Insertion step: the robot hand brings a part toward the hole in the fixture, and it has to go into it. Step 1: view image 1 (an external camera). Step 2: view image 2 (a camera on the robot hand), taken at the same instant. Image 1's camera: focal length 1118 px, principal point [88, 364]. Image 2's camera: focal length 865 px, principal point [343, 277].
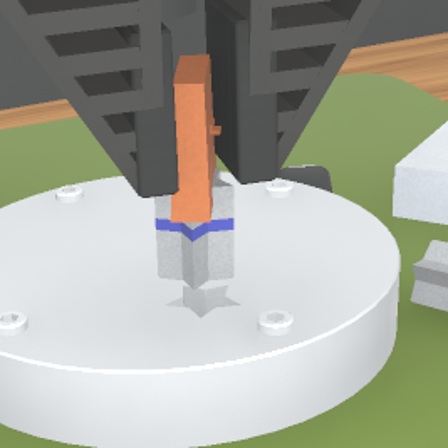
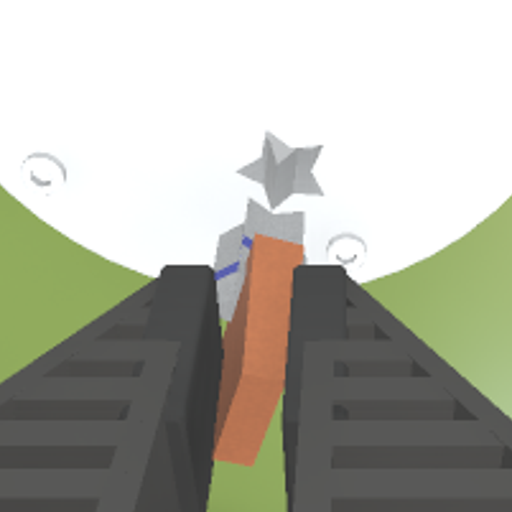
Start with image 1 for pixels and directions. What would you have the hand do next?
Move the part 1.0 mm right and 6.0 mm away from the camera. Then slide it straight in.
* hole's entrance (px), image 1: [203, 299]
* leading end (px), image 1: [196, 272]
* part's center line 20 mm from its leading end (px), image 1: [194, 166]
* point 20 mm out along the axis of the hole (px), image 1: [199, 198]
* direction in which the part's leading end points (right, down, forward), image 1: [0.07, 0.85, 0.52]
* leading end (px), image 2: [267, 233]
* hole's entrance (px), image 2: [284, 171]
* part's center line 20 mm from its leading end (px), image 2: [257, 324]
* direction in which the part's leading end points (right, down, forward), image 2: [-0.01, -0.63, 0.78]
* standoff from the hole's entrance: 8.4 mm
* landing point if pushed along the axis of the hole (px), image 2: [271, 203]
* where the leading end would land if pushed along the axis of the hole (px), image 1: [198, 314]
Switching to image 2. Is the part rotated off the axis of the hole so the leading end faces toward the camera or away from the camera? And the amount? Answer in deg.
2° toward
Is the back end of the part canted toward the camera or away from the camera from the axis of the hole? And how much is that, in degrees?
2° away
